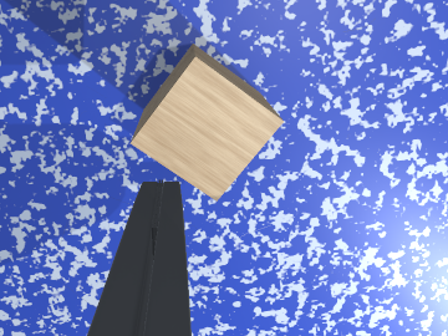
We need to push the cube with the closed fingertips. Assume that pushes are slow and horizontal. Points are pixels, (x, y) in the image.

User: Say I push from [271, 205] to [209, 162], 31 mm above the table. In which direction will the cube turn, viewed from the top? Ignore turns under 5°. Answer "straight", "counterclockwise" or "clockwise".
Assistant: clockwise
